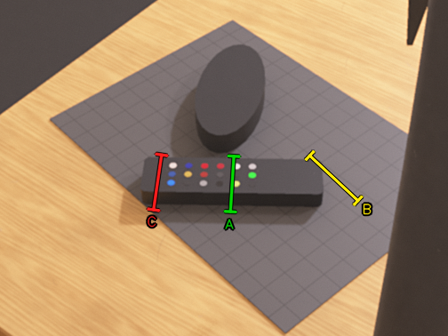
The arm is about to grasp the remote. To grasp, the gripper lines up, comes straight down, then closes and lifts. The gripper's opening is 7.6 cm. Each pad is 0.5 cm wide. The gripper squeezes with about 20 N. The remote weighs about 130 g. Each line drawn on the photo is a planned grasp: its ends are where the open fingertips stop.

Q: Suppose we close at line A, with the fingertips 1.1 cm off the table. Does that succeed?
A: Yes
